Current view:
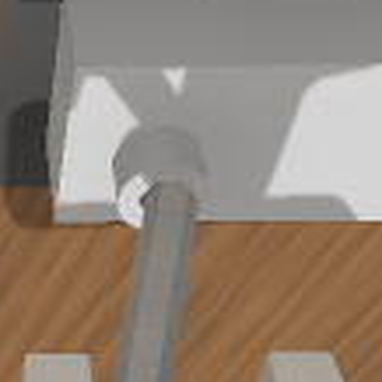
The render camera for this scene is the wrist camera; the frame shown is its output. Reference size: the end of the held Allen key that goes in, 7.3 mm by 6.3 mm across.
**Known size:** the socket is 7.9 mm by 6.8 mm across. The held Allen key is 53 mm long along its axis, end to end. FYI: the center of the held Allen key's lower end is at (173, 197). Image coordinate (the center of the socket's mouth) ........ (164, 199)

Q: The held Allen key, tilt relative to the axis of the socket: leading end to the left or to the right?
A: right
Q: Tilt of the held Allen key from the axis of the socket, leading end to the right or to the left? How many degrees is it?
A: right, 14°
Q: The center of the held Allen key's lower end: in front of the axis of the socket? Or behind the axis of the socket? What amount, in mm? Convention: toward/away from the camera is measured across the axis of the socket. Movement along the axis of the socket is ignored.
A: in front, 3.2 mm
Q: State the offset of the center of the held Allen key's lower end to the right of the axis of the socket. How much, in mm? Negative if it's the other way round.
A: 1.2
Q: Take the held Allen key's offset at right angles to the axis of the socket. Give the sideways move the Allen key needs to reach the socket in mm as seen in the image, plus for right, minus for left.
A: -1.2 mm
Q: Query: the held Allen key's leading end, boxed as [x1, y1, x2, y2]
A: [151, 182, 194, 211]
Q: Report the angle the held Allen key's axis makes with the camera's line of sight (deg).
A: 45°
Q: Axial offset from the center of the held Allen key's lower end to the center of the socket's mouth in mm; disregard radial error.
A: 2.9 mm
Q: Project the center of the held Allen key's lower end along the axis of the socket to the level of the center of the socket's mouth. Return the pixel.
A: (170, 182)
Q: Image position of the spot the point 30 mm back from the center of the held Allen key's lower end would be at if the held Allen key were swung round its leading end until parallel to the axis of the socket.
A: (204, 366)
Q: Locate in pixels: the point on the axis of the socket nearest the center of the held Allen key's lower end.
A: (167, 214)
